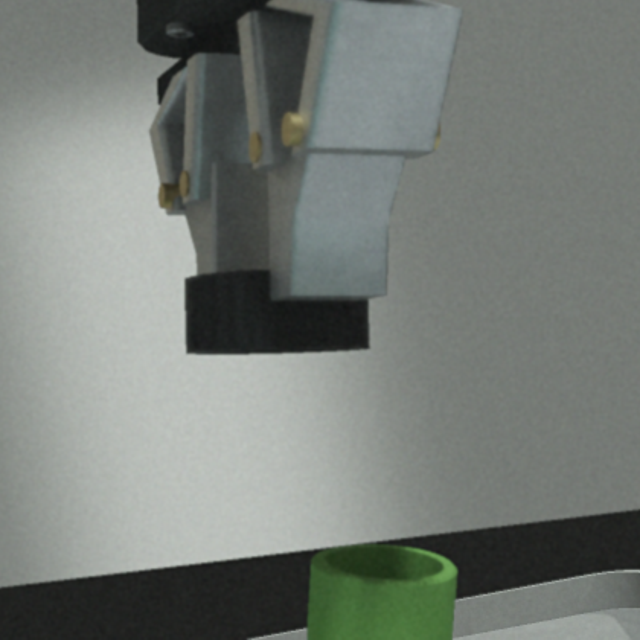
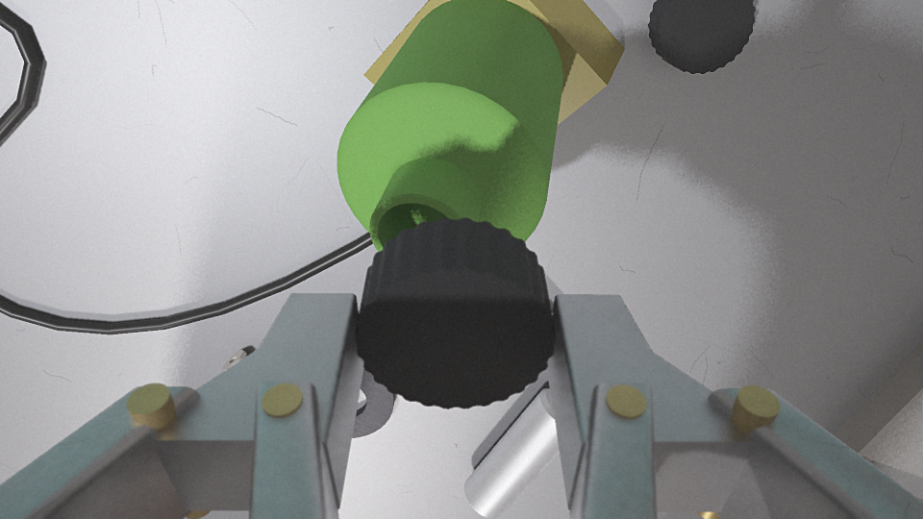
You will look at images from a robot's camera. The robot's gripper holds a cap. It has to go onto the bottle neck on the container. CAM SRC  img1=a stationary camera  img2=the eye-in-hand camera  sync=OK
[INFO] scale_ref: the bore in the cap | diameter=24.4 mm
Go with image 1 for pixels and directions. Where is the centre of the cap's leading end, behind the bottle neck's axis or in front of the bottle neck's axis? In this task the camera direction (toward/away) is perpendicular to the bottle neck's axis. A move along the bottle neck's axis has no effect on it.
behind
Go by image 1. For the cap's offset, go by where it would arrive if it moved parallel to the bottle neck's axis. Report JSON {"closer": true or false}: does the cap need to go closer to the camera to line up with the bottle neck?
{"closer": true}
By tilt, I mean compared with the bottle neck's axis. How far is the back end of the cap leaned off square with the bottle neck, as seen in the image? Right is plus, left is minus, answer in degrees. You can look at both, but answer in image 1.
-5°
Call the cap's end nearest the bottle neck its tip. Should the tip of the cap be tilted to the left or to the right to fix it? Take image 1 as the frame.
The tip should be tilted to the left.
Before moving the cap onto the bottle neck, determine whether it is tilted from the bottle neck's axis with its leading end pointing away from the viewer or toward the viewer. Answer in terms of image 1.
toward
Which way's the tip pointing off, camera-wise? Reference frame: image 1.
Toward the camera.
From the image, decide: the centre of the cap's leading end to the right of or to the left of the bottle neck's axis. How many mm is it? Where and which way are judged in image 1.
left, 18.6 mm
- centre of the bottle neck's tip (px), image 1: (384, 562)
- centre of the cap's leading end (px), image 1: (278, 351)
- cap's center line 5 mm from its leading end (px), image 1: (277, 319)
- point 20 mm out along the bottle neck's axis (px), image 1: (392, 434)
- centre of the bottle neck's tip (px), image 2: (418, 238)
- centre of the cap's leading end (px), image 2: (455, 292)
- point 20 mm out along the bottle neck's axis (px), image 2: (393, 301)
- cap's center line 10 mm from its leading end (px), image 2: (455, 337)
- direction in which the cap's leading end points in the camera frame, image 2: [0.00, -0.62, 0.79]
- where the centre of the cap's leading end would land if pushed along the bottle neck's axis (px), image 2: (485, 189)
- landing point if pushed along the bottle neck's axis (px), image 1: (266, 541)
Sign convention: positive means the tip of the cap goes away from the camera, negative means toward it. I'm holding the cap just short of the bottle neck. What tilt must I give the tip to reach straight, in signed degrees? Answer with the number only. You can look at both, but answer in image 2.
-4
